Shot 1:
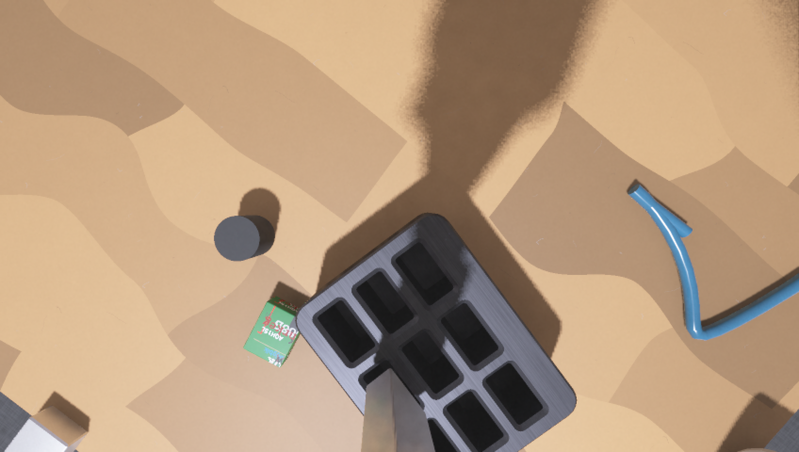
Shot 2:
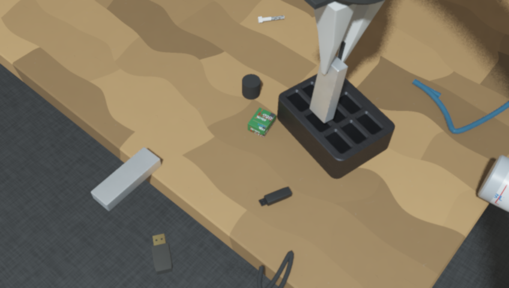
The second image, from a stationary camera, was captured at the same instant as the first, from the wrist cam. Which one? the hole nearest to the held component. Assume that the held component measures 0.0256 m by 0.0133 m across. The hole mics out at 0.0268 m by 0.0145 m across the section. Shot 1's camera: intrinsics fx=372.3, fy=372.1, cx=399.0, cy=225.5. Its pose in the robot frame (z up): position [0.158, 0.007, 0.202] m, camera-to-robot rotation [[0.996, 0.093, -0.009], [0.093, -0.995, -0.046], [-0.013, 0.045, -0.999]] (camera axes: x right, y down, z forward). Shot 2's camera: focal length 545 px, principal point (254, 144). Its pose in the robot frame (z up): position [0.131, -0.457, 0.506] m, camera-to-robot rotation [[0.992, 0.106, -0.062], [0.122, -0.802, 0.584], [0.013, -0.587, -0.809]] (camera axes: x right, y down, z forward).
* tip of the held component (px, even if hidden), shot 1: (396, 399)
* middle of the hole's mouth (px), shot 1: (391, 393)
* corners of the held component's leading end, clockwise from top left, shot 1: (368, 386), (389, 369), (423, 413), (402, 430)
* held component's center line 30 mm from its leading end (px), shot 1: (399, 438)
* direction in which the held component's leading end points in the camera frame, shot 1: [-0.05, 0.02, 1.00]
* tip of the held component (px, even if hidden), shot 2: (321, 113)
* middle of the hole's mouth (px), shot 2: (318, 120)
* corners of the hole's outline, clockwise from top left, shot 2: (305, 115), (315, 109), (331, 125), (320, 131)
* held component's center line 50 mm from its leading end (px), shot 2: (329, 80)
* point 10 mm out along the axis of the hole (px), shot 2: (319, 114)
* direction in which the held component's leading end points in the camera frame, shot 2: [-0.08, 0.63, 0.77]
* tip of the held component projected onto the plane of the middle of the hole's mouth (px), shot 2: (320, 119)
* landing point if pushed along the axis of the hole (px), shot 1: (396, 389)
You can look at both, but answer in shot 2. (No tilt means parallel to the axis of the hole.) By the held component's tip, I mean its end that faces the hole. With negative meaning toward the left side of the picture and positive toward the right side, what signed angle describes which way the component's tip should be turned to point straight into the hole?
+3°
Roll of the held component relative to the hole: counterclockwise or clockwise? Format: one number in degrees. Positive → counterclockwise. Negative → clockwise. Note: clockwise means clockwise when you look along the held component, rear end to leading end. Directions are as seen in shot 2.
0
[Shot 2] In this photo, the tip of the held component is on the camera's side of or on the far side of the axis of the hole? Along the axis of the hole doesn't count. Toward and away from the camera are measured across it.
far side
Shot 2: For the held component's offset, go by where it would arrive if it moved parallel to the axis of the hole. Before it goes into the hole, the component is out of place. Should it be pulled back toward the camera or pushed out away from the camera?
Pulled back
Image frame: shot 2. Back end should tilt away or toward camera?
toward
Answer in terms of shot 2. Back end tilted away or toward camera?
away
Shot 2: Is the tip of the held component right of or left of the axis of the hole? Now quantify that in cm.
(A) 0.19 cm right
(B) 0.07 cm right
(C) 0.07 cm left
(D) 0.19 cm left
A
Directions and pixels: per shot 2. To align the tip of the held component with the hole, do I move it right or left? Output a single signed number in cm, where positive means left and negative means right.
0.19
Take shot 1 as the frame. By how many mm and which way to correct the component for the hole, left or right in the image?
2.2 mm left
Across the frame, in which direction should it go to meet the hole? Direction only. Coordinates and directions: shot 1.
left
